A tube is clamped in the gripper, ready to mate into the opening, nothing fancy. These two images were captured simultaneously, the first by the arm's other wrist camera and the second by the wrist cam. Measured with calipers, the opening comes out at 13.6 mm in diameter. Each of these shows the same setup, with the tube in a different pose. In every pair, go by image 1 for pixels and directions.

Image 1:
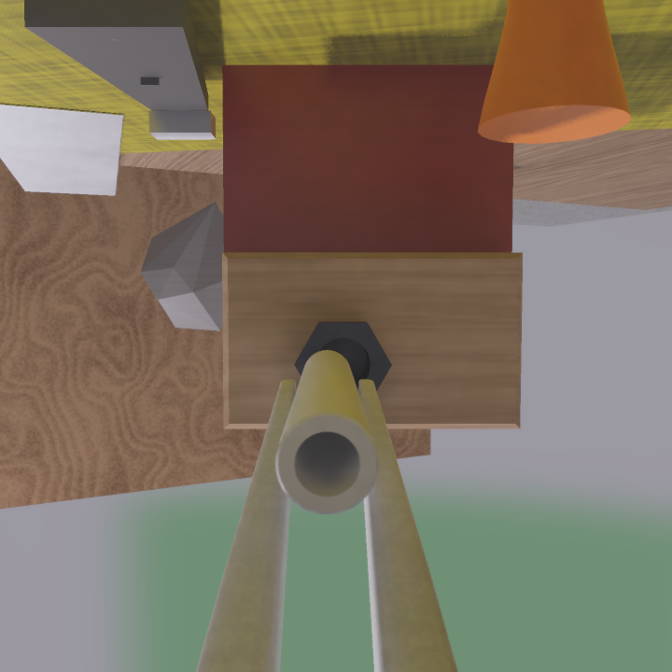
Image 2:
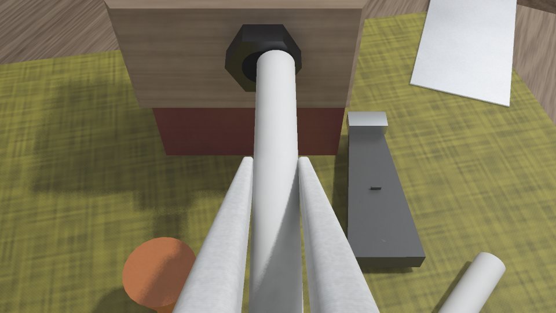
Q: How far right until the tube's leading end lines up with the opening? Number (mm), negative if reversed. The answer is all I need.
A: 4.0
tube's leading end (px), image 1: [327, 373]
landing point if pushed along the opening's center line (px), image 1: [327, 373]
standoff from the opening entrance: 0.9 mm

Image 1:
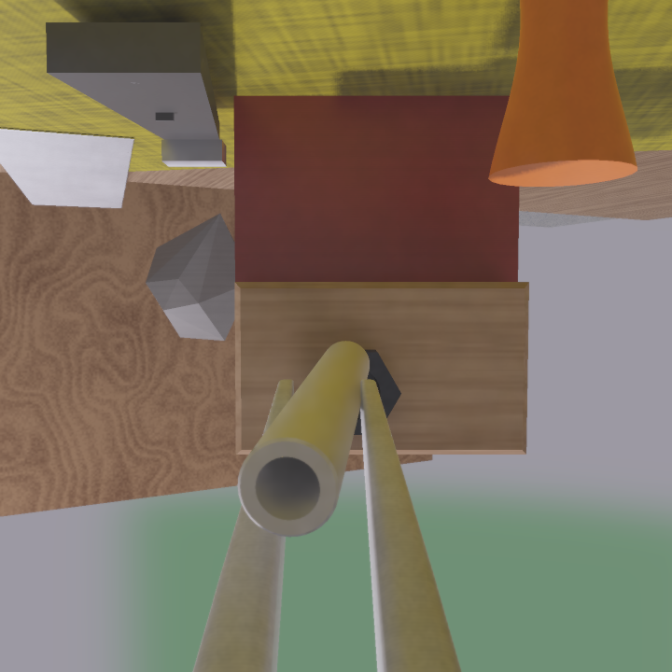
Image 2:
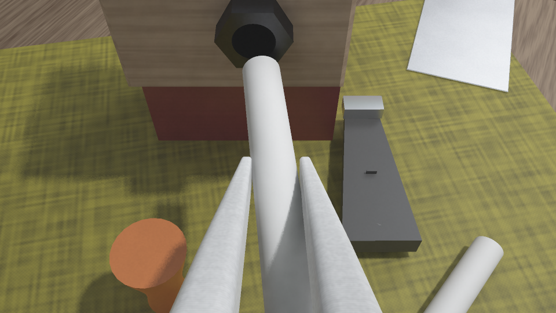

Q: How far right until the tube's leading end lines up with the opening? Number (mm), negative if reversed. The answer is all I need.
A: 2.1
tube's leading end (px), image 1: [345, 364]
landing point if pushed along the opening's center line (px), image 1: [345, 362]
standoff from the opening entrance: 4.3 mm

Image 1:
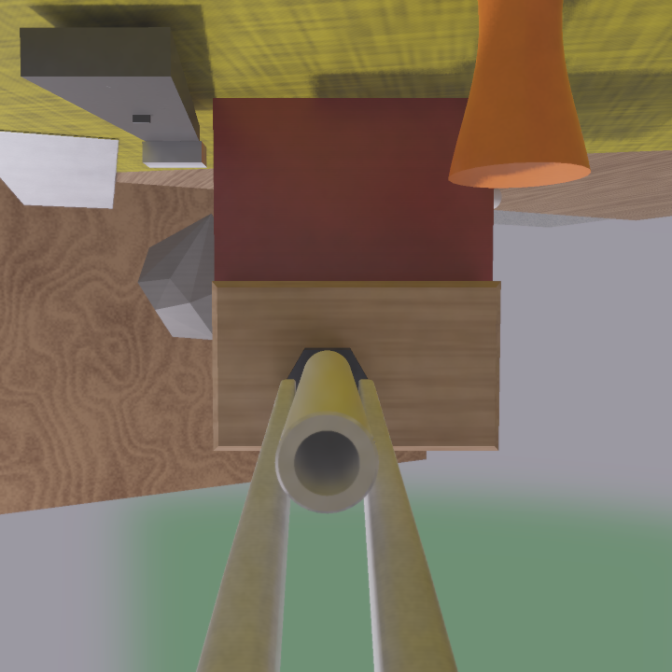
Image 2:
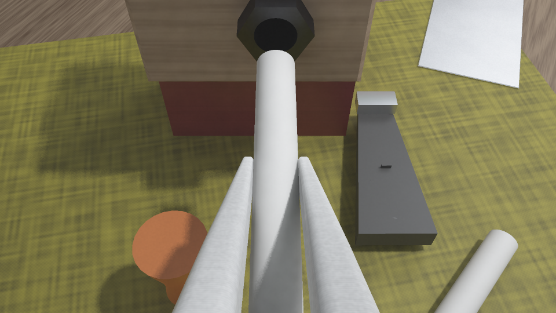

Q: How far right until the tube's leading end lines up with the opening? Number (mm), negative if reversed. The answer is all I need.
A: 0.0
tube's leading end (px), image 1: [327, 374]
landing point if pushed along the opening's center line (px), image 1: [327, 370]
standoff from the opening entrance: 7.2 mm

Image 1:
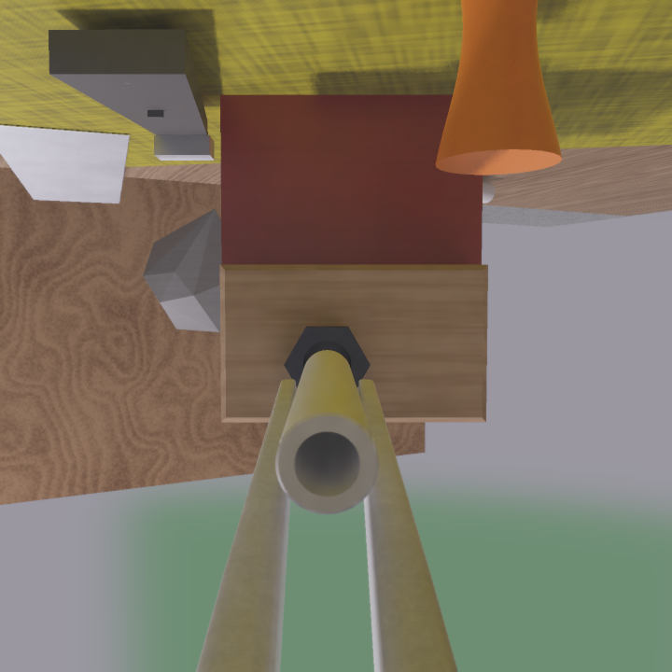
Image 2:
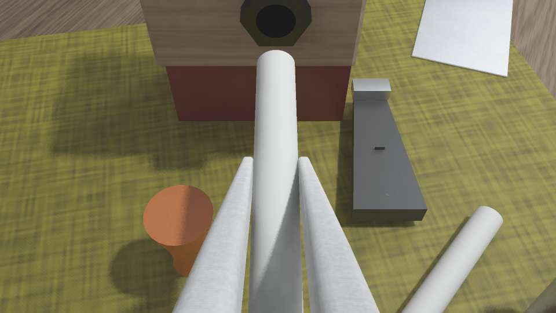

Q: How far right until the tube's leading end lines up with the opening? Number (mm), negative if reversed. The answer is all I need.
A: 0.0
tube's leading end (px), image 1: [327, 373]
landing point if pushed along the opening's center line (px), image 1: [327, 364]
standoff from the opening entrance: 21.4 mm

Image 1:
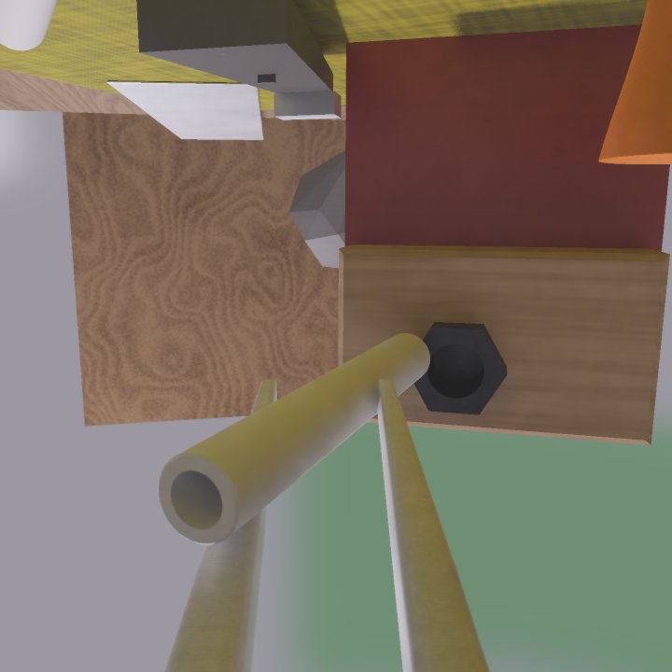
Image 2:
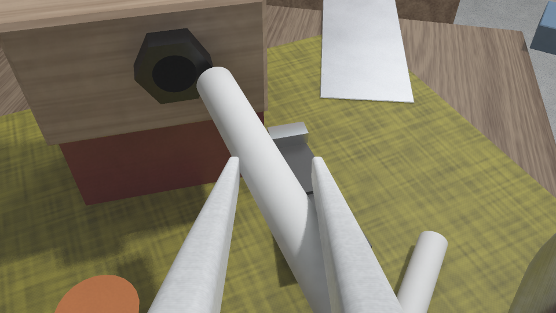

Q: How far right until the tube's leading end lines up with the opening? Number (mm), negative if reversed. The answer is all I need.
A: 11.7
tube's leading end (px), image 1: [406, 357]
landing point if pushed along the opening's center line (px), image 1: [407, 354]
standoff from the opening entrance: 2.6 mm

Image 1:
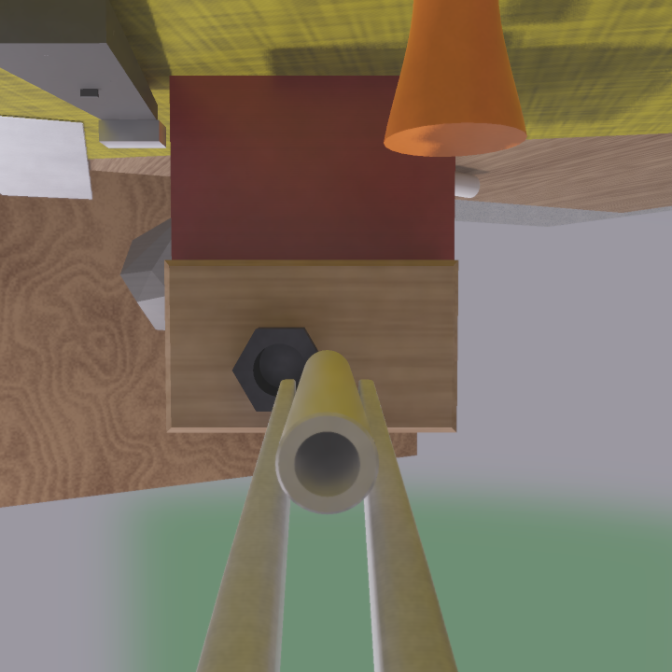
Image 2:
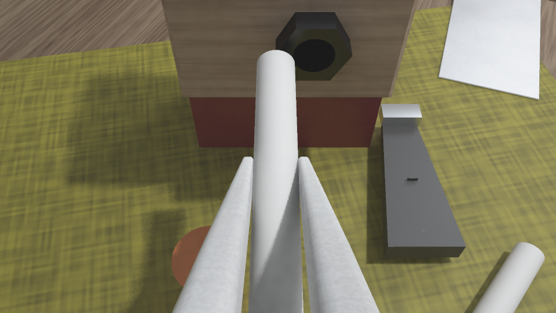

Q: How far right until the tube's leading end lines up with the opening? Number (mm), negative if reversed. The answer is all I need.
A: -12.1
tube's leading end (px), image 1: [327, 373]
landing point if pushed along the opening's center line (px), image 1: [327, 371]
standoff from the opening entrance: 4.5 mm
